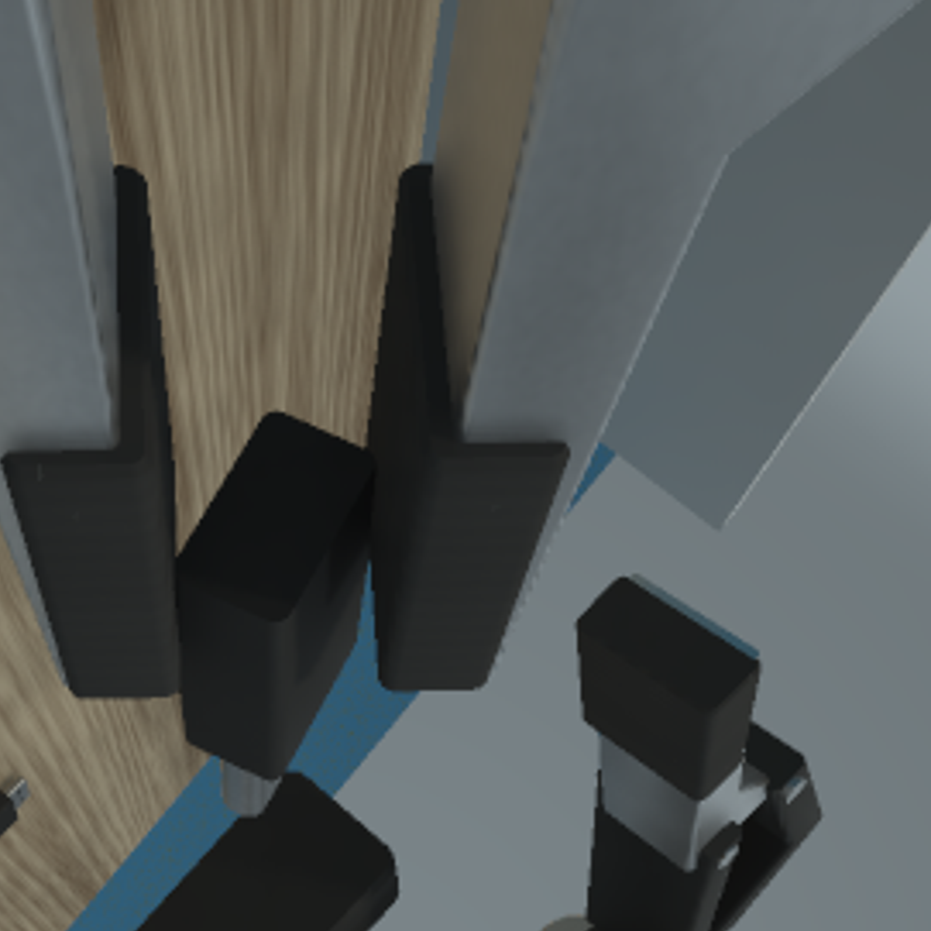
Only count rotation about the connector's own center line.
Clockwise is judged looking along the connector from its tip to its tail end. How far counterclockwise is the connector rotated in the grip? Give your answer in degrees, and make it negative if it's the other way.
29
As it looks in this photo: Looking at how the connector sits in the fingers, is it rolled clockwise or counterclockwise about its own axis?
clockwise
